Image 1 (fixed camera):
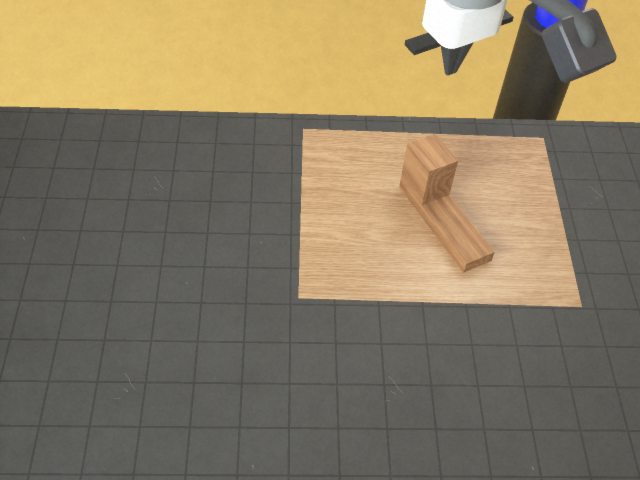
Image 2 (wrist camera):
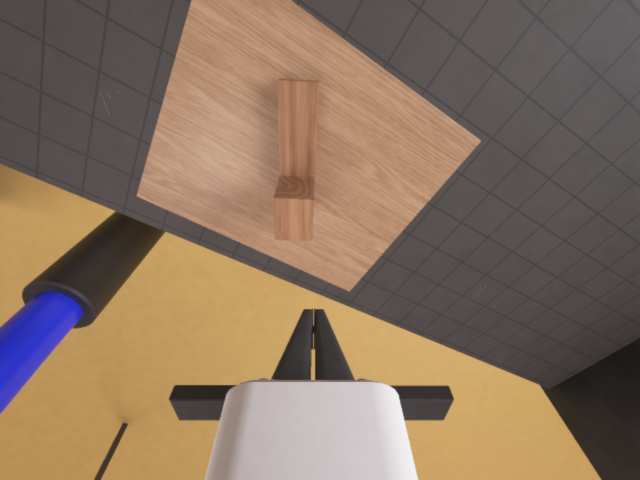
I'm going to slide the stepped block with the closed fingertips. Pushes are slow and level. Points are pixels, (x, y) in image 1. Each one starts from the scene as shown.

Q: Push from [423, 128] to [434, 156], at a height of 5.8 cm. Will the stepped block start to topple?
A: No

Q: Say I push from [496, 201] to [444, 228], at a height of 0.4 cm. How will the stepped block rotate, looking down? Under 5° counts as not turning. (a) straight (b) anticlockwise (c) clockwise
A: c
